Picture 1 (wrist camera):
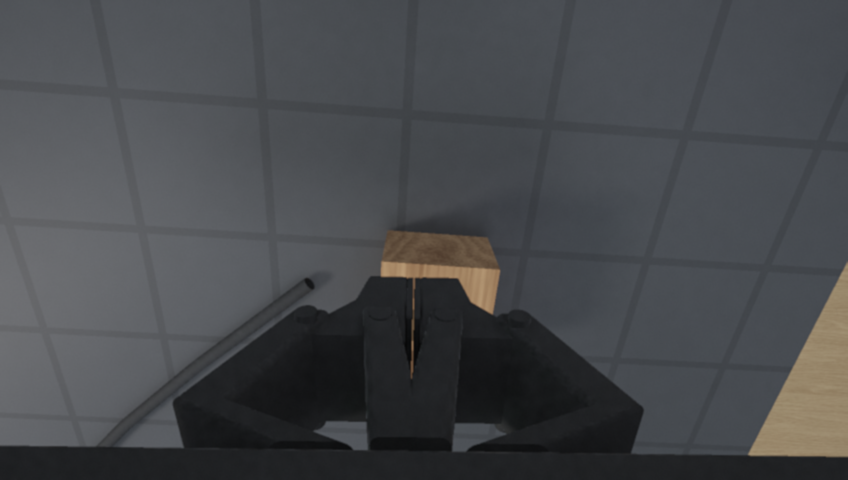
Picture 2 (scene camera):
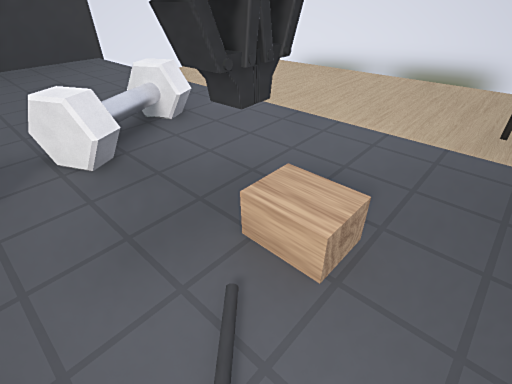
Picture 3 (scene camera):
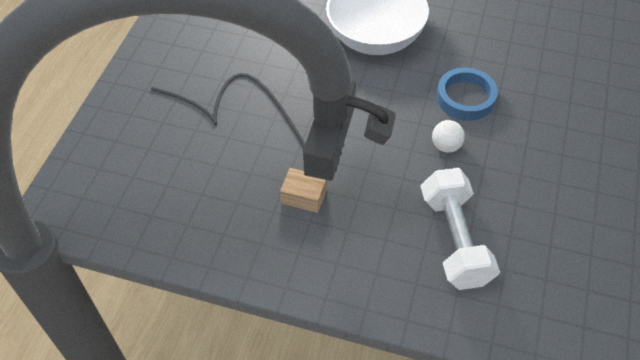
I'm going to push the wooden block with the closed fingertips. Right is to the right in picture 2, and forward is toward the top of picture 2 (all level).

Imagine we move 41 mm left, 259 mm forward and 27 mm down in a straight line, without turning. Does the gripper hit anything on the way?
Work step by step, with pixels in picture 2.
Path of the gripper's tip: [240, 99] to [219, 61]
Height above the table: 81 mm to 54 mm
Nothing is in the way.
Answer: No
